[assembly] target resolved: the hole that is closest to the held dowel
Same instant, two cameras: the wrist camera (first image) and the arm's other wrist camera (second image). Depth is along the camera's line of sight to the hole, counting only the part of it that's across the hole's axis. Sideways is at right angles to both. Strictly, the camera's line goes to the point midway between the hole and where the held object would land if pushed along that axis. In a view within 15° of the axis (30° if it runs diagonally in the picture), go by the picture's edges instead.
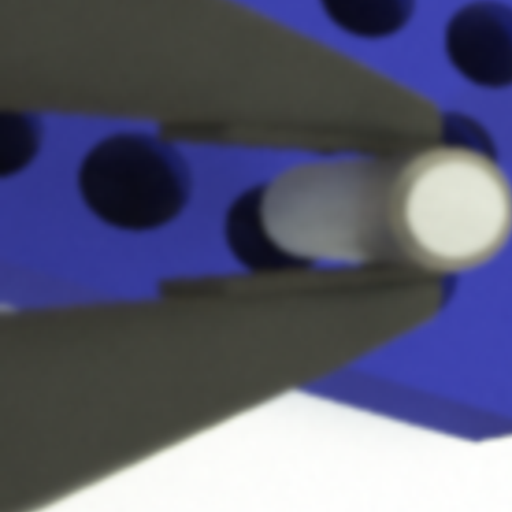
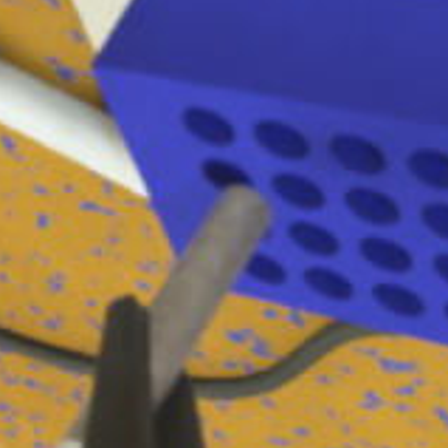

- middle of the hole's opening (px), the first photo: (277, 229)
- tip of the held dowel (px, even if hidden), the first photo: (311, 210)
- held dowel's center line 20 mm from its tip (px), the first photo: (368, 210)
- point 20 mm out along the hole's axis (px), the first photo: (340, 191)
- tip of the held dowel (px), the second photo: (249, 202)
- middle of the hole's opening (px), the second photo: (280, 140)
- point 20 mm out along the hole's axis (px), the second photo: (222, 259)
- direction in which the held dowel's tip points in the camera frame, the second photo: [0.44, -0.56, 0.70]
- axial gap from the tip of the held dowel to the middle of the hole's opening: 10.6 mm
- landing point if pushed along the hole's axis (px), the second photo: (279, 140)
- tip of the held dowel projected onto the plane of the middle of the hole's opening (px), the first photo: (279, 229)

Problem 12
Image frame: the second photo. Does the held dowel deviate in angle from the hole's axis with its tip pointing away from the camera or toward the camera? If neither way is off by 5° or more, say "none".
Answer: away

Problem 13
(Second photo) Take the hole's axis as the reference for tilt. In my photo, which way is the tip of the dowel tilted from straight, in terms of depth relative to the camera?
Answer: Away from the camera

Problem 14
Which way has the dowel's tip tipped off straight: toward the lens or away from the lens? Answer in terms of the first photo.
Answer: Away from the lens, by 7.1°.

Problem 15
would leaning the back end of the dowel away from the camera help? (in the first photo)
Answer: yes
